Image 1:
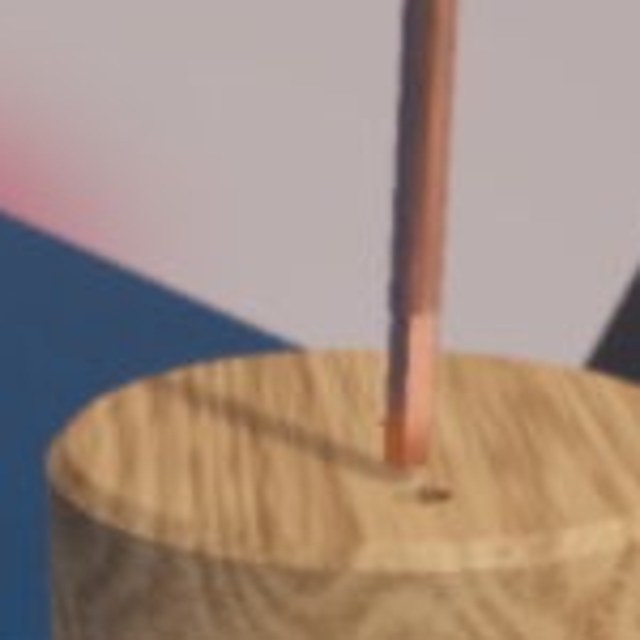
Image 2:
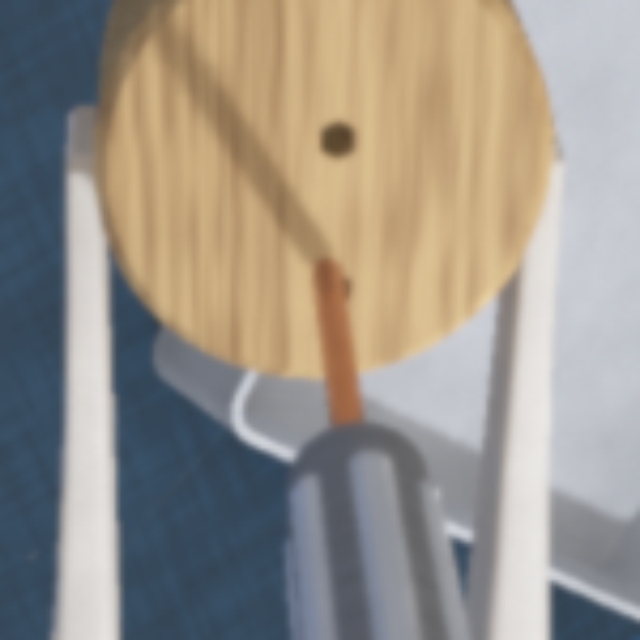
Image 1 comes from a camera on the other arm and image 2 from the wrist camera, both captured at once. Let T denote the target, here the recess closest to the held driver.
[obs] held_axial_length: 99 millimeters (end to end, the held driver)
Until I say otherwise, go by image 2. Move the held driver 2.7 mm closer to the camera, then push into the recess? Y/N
No. That move goes the wrong way. Turn the held driver 12 deg counterclockwise, as seen from its tail end. Move the held driver 2.7 mm farther from the camera. Then slide it straight in.
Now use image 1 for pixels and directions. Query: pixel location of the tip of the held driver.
(406, 461)
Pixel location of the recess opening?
(421, 493)
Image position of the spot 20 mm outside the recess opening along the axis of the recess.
(437, 175)
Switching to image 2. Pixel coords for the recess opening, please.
(332, 289)
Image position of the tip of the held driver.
(326, 270)
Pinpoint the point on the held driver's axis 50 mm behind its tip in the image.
(358, 493)
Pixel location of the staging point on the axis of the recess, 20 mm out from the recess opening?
(343, 366)
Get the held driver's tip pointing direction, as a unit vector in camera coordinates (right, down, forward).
[0.03, -0.59, 0.80]
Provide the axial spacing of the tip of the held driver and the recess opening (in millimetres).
1.3 mm
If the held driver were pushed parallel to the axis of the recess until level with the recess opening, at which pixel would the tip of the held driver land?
(325, 265)
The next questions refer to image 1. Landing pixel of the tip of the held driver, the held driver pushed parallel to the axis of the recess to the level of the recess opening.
(405, 481)
